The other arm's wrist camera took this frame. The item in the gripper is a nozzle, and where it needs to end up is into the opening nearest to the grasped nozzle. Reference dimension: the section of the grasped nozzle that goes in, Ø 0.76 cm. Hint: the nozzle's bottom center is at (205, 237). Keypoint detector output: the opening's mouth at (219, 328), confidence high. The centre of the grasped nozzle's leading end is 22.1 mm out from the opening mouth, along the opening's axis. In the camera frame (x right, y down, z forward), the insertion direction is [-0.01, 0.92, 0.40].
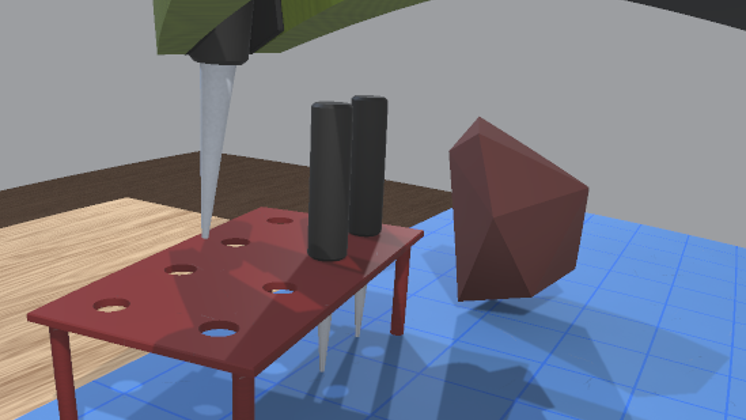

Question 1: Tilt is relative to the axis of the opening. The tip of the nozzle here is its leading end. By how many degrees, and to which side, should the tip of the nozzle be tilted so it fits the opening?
5° to the right
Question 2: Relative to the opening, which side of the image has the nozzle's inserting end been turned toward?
Left
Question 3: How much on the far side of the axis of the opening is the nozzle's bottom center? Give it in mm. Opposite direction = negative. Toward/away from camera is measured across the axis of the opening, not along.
-0.9
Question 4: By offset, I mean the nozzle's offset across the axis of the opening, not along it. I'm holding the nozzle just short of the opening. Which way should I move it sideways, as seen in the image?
Right.
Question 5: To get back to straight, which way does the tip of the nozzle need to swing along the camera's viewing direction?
Toward the camera
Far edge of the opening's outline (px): (218, 320)
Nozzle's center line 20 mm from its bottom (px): (211, 148)
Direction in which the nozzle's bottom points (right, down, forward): [-0.09, 0.89, 0.45]
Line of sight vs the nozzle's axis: 70 degrees
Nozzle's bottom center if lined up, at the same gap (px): (217, 236)
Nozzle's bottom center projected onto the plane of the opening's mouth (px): (206, 330)
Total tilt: 6 degrees
